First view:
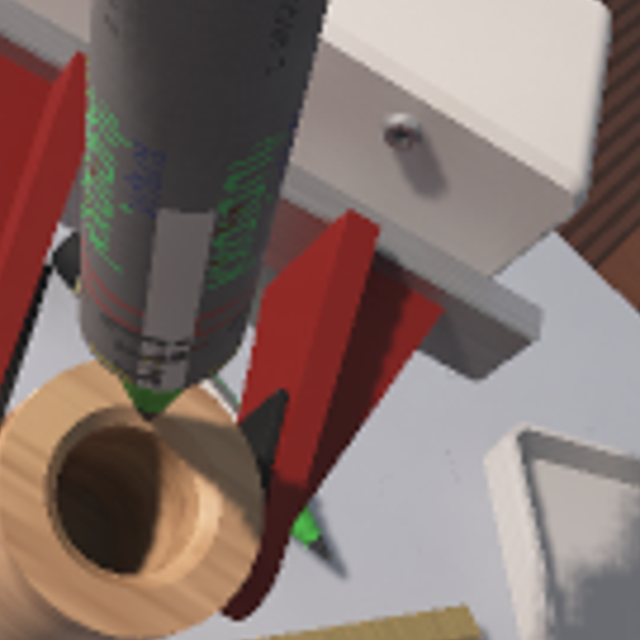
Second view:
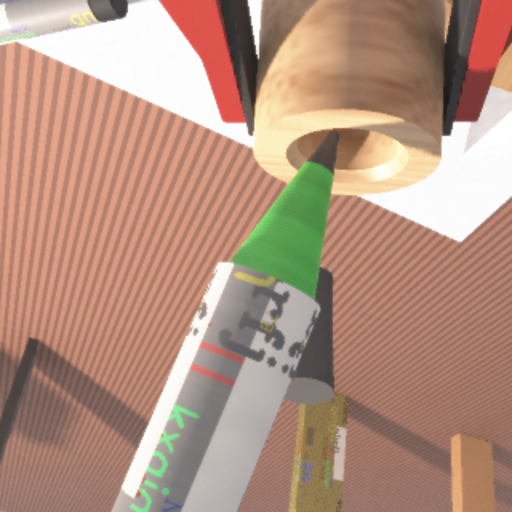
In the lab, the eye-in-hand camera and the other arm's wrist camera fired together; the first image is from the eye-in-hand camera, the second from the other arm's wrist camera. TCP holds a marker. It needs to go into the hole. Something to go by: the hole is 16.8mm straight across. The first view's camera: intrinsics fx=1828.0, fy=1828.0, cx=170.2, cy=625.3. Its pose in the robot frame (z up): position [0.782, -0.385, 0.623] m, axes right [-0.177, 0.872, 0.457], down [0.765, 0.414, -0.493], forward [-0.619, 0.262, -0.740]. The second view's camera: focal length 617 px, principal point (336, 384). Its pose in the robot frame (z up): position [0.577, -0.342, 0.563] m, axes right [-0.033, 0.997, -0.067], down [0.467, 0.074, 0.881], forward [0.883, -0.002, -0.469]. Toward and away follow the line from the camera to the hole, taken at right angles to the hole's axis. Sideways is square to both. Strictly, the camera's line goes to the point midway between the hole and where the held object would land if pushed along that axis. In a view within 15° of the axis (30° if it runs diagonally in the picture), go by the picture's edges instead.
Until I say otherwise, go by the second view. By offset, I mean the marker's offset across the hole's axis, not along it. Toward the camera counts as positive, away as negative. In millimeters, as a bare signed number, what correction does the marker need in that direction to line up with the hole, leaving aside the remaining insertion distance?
-9
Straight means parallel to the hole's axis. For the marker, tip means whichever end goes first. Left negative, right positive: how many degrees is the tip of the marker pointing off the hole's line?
20°
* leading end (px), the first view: (148, 414)
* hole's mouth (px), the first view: (134, 496)
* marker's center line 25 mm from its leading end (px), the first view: (162, 314)
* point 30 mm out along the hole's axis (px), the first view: (250, 431)
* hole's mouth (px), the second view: (347, 158)
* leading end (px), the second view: (334, 133)
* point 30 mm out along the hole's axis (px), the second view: (339, 337)
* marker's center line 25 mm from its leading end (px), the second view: (271, 284)
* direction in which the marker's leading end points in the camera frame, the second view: [0.38, -0.92, 0.08]
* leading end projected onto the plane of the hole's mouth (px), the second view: (334, 130)
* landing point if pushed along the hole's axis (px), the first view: (146, 415)
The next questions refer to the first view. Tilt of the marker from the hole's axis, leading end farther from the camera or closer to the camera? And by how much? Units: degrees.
11° farther
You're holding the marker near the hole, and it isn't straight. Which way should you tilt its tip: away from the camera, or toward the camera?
toward
